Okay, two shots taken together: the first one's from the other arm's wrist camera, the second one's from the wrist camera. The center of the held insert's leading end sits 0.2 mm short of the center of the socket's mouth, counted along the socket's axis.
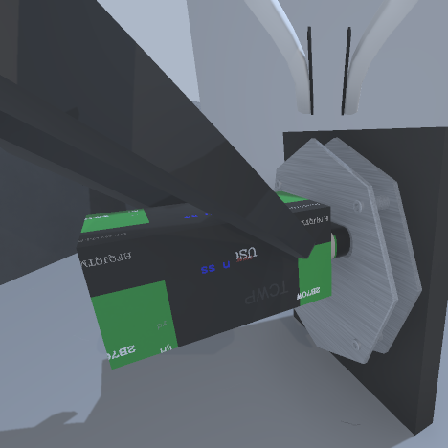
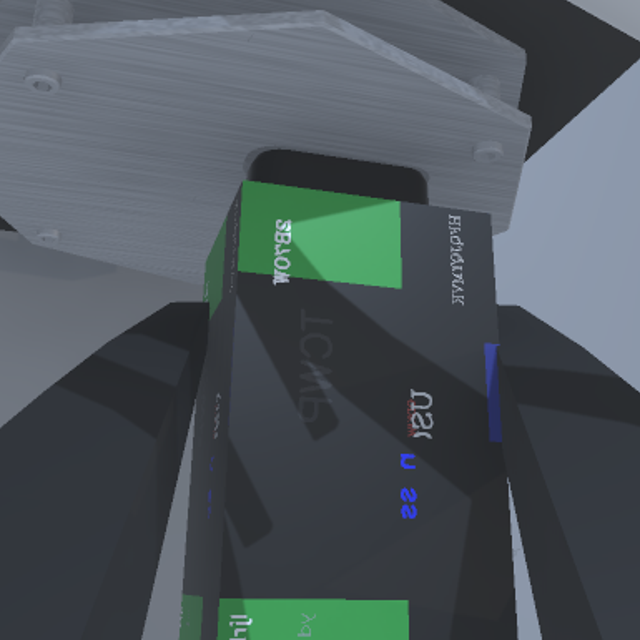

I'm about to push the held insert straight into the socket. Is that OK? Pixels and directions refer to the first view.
Yes. It's lined up and straight, so push it straight in.
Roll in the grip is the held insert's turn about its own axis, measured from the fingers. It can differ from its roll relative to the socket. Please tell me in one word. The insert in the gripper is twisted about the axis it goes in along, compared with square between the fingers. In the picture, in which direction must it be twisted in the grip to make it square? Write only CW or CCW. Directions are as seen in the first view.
CCW
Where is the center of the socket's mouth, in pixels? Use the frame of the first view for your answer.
(329, 234)
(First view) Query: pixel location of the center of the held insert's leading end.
(329, 234)
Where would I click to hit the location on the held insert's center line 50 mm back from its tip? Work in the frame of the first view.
(205, 261)
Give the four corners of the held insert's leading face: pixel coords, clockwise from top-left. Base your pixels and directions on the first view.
(311, 214), (350, 228), (350, 257), (312, 238)
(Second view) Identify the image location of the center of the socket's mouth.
(336, 173)
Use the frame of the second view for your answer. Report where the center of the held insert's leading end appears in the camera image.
(338, 173)
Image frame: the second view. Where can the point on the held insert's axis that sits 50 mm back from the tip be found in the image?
(335, 489)
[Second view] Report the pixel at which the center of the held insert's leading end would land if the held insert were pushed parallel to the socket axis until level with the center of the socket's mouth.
(338, 172)
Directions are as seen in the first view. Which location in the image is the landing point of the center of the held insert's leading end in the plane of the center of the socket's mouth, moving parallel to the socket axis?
(329, 234)
